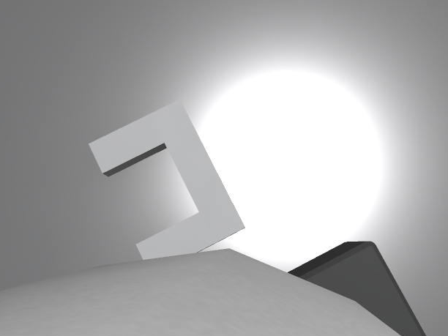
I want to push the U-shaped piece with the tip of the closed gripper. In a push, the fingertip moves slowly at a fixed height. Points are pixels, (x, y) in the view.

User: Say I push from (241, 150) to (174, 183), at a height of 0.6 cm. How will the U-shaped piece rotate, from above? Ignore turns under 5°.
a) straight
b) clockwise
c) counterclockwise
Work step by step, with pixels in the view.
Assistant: In the view, it goes mostly left.
The center of mass is at (175, 182).
The push's line passes through the center of mass.
Pushing left, through the center of mass, slides it with almost no turn.
Answer: a
